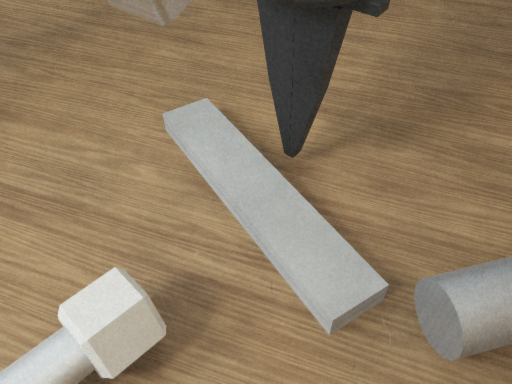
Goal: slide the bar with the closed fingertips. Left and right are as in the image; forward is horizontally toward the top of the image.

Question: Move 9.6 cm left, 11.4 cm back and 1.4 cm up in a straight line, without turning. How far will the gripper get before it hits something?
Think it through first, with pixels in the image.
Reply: Path of the gripper's tip: (292, 153) to (112, 288)
Height above the table: 0.7 cm to 2.1 cm
After 1.9 cm, a finger hits the bar at (265, 159).
Answer: About 1.9 cm
